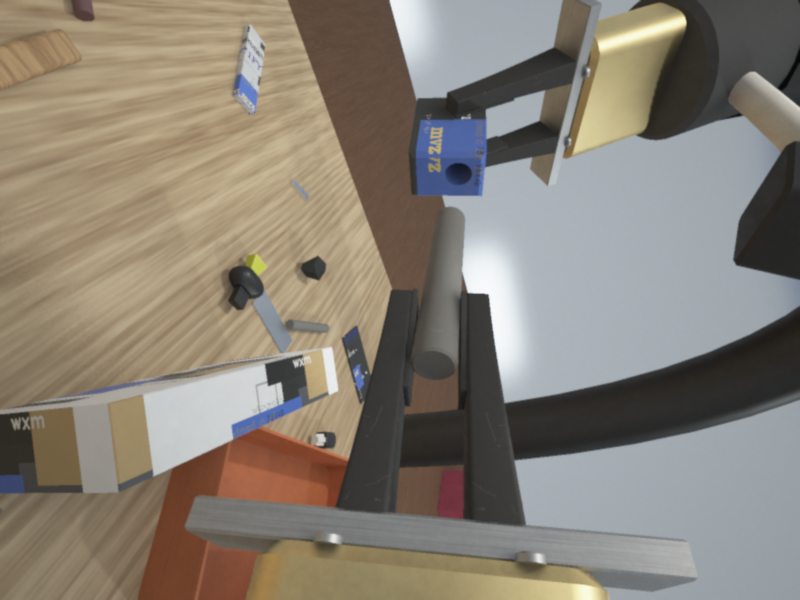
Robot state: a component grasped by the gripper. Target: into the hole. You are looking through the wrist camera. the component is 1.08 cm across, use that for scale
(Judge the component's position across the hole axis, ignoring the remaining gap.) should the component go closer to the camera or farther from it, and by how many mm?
farther from the camera, 3.6 mm
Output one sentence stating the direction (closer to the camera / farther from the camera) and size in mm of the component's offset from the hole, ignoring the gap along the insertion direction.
The component is 3.6 mm closer to the camera.
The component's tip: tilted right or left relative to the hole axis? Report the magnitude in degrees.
1° right
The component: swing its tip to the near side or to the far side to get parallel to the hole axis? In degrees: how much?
16° to the near side
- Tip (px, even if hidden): (450,219)
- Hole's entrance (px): (458,174)
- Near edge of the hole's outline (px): (459,162)
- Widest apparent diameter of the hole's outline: 27 px
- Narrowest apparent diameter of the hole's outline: 22 px
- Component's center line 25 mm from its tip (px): (446,255)
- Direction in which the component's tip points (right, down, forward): [0.14, -0.60, 0.78]
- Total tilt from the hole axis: 16°
